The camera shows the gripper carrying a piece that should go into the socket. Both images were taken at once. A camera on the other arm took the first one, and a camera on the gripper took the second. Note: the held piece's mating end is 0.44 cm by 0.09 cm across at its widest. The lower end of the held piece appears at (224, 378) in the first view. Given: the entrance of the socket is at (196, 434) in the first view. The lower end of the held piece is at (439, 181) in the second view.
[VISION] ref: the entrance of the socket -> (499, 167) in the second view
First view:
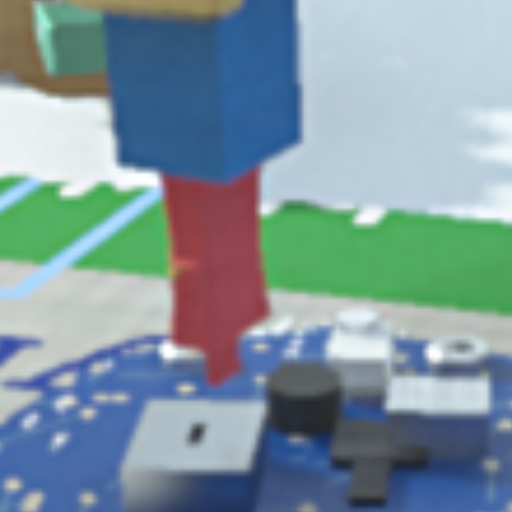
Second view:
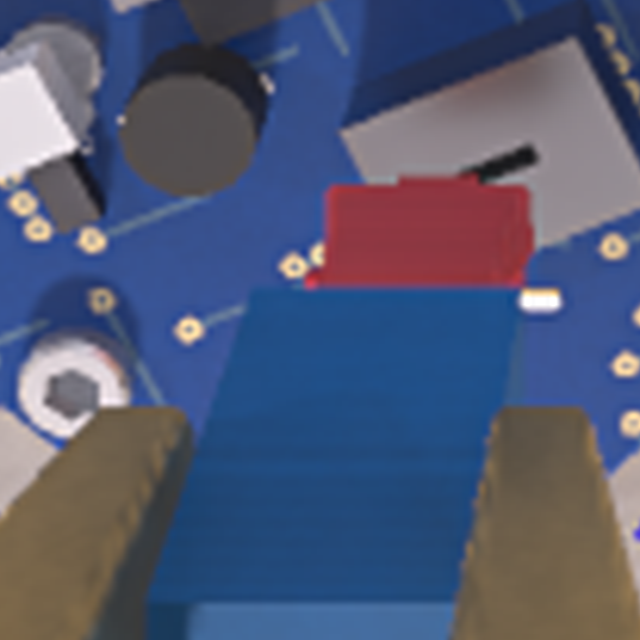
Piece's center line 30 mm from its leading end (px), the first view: (204, 49)
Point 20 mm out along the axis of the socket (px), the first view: (183, 225)
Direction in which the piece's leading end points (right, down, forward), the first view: [0.02, 0.87, 0.49]
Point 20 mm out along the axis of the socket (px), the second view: (460, 351)
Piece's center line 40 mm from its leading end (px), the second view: (333, 629)
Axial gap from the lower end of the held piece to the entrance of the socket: 4.8 mm
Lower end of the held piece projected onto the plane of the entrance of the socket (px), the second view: (449, 142)
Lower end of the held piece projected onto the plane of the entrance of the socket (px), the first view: (226, 425)
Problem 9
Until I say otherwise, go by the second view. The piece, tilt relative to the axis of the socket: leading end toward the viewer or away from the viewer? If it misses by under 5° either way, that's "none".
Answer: none
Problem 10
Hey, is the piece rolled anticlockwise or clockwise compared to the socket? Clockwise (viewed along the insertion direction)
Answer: Clockwise
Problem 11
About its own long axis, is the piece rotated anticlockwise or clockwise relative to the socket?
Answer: Clockwise
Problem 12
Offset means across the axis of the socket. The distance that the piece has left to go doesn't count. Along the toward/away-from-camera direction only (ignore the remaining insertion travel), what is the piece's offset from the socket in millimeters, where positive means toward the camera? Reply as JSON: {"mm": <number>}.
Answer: {"mm": 0.9}
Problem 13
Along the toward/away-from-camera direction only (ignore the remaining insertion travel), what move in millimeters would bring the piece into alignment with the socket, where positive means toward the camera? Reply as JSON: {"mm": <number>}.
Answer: {"mm": -0.9}
